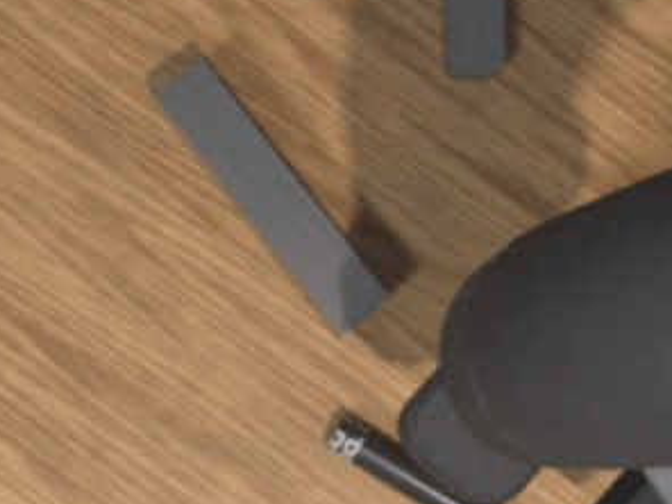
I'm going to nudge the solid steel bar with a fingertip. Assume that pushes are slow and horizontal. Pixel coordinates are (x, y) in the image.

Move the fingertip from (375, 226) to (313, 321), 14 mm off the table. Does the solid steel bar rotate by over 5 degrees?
Yes
